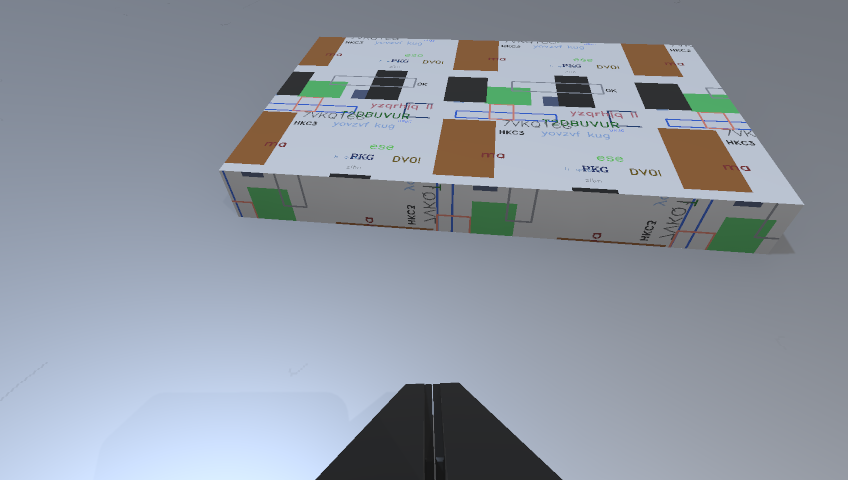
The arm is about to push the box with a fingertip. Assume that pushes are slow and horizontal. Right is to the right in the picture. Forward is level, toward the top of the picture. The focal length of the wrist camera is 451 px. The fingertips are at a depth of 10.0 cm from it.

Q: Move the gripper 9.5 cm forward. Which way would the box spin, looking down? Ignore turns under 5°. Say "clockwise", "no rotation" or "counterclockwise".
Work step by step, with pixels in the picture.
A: The push goes from (433, 413) to (428, 163).
In the picture, it goes mostly up.
The center of mass is at (492, 120).
The push's line passes left of the center of mass.
Pushing up, left of the center of mass, turns it clockwise.
Answer: clockwise

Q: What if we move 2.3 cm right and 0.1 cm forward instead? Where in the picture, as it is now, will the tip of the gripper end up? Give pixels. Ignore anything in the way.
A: (535, 405)

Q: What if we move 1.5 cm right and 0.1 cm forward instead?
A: (500, 409)
